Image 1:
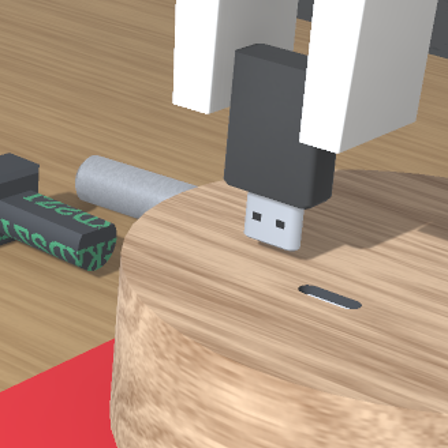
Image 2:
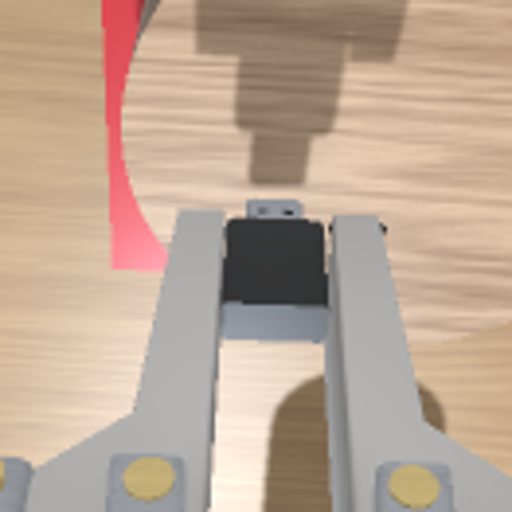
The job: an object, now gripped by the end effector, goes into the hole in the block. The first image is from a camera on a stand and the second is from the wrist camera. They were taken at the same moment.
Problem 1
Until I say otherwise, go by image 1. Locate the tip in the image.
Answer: (271,241)
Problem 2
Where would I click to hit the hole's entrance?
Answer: (329,296)
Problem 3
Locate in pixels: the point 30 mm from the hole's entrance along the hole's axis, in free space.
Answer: (356,66)
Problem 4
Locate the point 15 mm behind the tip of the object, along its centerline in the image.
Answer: (282,133)
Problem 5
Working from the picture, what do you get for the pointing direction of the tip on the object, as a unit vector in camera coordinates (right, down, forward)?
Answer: [-0.07, 0.94, 0.32]
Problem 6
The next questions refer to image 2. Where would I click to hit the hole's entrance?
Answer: (357,229)
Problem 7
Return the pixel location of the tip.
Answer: (274,205)
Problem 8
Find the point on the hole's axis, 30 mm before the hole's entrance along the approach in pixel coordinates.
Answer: (372,375)
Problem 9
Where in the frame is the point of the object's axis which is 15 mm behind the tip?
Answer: (274,272)
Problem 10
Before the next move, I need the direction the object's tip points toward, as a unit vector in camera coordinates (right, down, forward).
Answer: [0.00, -0.57, 0.82]
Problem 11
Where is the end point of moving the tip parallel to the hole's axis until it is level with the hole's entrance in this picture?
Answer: (274,196)
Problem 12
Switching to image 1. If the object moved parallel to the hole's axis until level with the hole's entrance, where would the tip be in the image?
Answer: (270,255)
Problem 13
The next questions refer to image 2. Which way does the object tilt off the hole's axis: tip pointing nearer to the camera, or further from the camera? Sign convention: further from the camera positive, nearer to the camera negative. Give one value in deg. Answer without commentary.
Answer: 0.0
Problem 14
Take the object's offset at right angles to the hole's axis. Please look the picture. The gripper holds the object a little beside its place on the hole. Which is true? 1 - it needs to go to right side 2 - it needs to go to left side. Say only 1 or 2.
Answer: 1
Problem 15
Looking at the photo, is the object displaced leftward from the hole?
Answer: Yes
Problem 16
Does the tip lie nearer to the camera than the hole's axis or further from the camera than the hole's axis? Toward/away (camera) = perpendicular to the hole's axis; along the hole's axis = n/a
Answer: nearer
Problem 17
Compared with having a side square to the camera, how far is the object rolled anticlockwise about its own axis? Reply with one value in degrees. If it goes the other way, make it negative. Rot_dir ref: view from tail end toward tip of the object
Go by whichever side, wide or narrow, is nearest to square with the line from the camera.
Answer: -2.7
